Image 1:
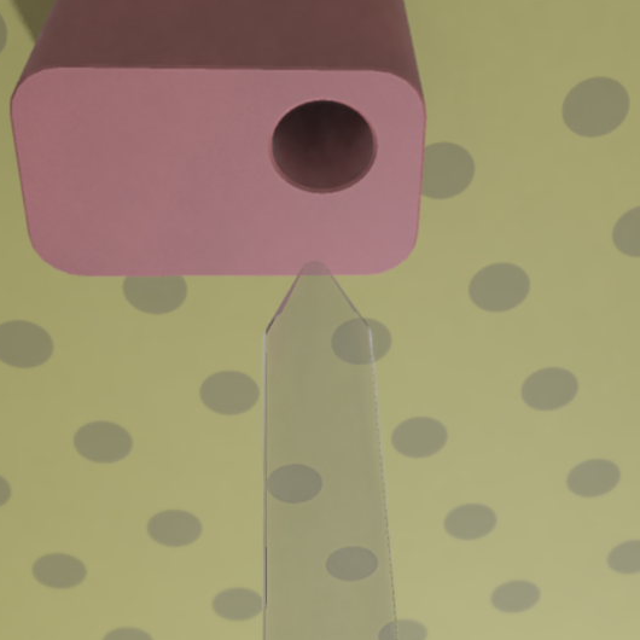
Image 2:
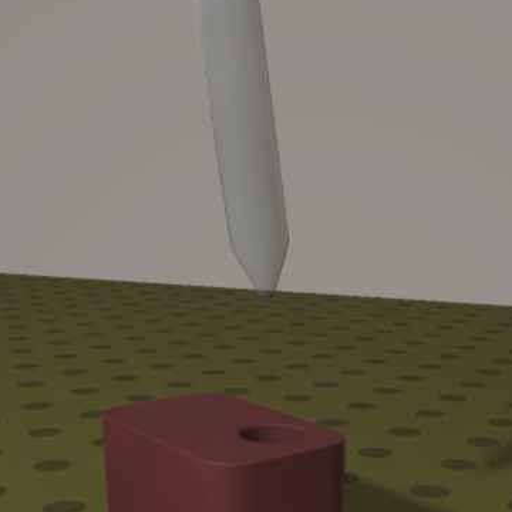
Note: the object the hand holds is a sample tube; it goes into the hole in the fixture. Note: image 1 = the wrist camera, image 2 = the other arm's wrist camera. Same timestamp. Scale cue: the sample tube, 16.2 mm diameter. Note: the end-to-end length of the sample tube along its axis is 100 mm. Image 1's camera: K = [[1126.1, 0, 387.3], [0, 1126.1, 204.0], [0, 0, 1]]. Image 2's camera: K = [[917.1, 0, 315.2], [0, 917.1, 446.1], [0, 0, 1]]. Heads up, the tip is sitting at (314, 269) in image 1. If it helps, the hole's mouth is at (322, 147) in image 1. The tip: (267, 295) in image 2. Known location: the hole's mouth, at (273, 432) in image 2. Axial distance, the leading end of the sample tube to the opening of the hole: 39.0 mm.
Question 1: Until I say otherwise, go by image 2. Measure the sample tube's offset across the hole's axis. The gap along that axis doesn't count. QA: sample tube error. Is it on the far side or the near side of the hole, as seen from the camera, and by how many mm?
Far side, 1.8 mm
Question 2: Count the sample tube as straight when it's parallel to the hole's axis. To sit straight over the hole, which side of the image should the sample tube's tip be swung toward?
Left
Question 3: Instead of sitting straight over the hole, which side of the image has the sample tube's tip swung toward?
Right
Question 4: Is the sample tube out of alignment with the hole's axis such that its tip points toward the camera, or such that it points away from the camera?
away
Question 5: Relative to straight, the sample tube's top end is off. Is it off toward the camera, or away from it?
toward
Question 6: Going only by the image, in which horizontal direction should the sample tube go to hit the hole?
Rightward
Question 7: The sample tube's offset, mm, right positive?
-1.2 mm
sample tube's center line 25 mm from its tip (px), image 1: (319, 396)
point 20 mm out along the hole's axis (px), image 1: (325, 205)
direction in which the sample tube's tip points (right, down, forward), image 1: [-0.08, -0.67, 0.73]
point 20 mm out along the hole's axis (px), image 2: (272, 364)
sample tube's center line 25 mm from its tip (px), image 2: (254, 204)
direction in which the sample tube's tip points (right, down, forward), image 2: [0.12, 0.91, 0.40]
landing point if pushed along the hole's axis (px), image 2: (268, 431)
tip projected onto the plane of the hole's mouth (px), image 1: (311, 147)
